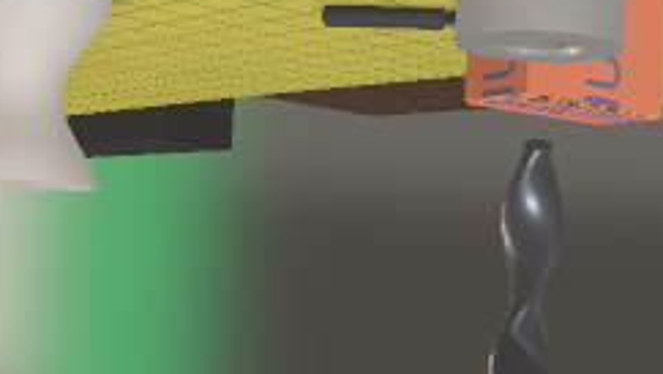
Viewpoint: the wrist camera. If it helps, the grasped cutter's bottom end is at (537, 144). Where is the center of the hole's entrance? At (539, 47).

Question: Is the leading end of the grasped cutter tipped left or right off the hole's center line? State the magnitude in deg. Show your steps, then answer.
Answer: Leading end at (537, 144)
20 mm back along its center line: (523, 308)
If it were straight, that would be at (529, 317)
The difference has a component of 5.9 px left
At about 8.49 px/mm, that's 5.9 / 8.49 = 0.7 mm
Its rear end leans asin(0.7 / 20) = 2° that way, so its leading end points right
Answer: Right, 2 degrees

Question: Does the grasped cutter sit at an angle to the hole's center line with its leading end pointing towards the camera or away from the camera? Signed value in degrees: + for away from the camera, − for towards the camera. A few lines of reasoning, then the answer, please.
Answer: If it were straight, the grasped cutter would be seen about 84° from end-on
It's seen about 101° from end-on
Its rear end leans 101 - 84 = 17° away from the camera, so its leading end points towards the camera
Answer: -17

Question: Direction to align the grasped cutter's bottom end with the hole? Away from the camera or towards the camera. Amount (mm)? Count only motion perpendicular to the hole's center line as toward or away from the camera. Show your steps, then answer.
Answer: Leading end at (537, 144), hole at (539, 47)
Gap along the axis ≈ 11.1 mm
Pushed straight in, it lands at (541, 50)
Its miss has a component of 2.8 px away from the camera
Scale that way ≈ 1.58 px/mm
Offset = 2.8 / 1.58 = 1.8 mm
Answer: Towards, 1.8 mm

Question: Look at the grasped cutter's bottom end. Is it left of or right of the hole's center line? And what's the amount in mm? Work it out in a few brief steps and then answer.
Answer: Leading end at (537, 144), hole at (539, 47)
Gap along the axis ≈ 11.1 mm
Pushed straight in, it lands at (541, 50)
Its miss has a component of 2.3 px right
Scale that way ≈ 8.6 px/mm
Offset = 2.3 / 8.6 = 0.3 mm
Answer: Right, 0.3 mm
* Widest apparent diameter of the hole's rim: 79 px
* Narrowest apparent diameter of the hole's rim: 15 px
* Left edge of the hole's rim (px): (499, 45)
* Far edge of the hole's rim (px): (538, 54)
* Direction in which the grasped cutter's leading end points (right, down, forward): [0.05, -0.97, -0.25]
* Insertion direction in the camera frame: [0.05, -1.00, 0.04]
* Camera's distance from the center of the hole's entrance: 13.8 cm
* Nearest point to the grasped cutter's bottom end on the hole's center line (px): (535, 142)
